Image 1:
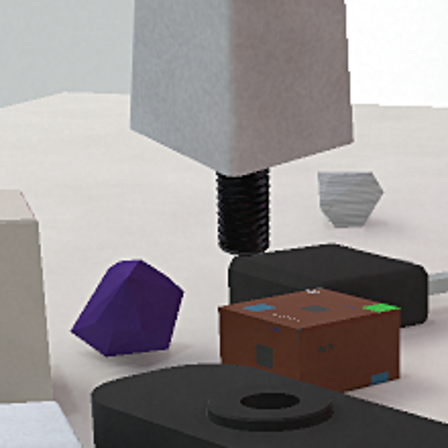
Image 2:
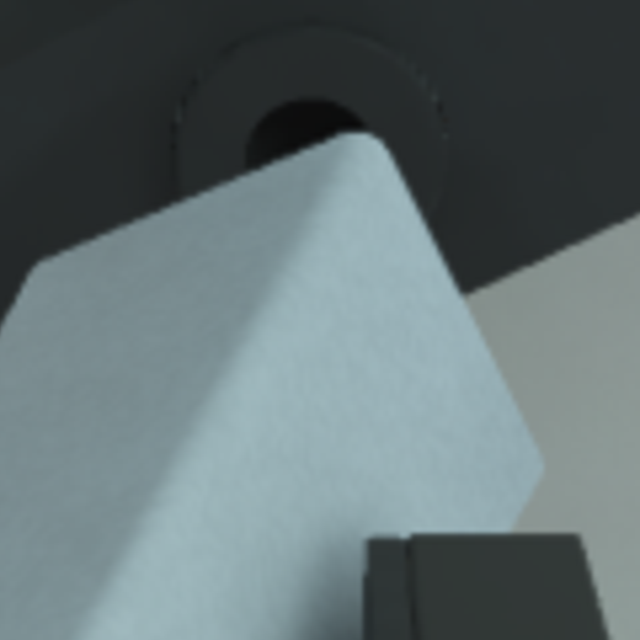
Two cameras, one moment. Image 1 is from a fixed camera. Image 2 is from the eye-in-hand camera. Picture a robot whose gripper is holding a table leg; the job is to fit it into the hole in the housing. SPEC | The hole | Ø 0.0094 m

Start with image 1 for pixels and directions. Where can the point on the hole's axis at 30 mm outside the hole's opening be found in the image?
[263, 209]
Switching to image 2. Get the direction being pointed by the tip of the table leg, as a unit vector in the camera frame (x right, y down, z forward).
[0.24, -0.49, 0.84]
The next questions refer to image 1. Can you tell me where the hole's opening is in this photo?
[270, 401]
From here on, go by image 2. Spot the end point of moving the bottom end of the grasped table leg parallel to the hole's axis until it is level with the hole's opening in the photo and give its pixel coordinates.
[335, 122]
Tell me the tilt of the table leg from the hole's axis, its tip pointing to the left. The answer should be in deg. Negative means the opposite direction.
-14
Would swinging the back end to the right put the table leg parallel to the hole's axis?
Yes
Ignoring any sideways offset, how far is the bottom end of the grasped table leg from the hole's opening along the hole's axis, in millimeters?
24.3 mm
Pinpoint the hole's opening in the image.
[310, 159]
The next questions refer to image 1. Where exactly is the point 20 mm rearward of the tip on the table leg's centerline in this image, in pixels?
[242, 119]
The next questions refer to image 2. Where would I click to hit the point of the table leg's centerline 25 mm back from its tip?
[255, 426]
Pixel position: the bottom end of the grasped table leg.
[347, 261]
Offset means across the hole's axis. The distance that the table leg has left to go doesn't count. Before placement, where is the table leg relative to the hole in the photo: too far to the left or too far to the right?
It's too far to the right.
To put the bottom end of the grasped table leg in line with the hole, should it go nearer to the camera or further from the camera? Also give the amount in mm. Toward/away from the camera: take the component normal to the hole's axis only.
2.7 mm further
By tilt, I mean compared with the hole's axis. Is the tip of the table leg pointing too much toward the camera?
No
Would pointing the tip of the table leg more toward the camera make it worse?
No
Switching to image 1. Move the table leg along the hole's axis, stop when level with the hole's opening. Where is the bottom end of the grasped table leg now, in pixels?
[250, 399]
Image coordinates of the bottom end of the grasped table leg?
[244, 246]
